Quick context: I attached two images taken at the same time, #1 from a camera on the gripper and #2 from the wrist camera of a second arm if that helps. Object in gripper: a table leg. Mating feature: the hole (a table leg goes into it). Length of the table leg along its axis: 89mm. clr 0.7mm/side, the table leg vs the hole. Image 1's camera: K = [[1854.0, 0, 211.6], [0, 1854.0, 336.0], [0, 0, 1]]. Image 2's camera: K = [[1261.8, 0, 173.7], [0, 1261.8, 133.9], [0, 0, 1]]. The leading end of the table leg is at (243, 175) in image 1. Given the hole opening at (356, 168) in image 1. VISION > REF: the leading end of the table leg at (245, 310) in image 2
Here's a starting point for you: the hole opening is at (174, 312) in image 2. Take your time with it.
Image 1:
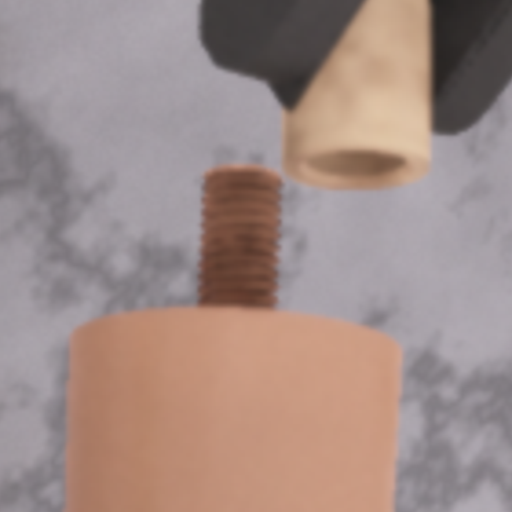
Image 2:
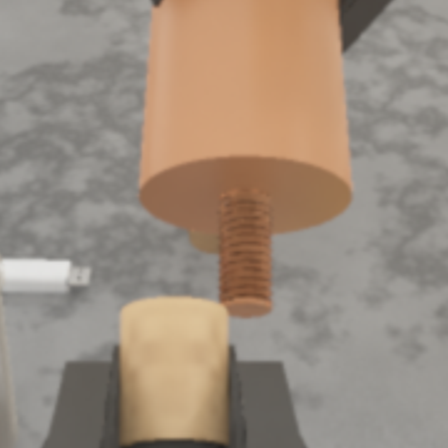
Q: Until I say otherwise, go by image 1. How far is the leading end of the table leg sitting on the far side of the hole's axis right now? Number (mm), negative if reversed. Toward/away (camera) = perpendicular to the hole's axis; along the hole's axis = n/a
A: -2.0

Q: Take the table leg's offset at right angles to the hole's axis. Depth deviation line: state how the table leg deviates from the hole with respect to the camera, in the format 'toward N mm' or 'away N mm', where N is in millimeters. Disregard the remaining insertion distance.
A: toward 2.0 mm

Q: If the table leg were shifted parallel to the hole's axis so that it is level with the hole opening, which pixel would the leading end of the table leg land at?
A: (243, 159)

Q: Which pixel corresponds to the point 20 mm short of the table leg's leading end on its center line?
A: (231, 447)

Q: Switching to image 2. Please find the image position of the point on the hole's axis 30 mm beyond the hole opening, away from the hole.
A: (174, 53)

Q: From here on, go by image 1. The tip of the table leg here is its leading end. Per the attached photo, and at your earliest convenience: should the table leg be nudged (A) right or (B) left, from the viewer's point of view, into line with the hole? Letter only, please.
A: A

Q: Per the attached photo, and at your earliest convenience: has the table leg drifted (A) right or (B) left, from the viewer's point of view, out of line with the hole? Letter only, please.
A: B

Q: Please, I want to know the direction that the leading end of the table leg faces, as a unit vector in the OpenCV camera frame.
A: [0.05, -0.97, 0.23]

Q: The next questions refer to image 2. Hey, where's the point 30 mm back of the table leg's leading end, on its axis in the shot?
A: (244, 62)

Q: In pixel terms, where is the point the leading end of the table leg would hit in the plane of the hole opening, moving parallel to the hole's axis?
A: (245, 322)

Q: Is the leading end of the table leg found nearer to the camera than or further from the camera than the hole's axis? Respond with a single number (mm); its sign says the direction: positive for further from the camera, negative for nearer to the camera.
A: 4.0

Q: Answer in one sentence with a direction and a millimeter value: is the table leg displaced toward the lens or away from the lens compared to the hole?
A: It is displaced 4.0 mm away from the lens.
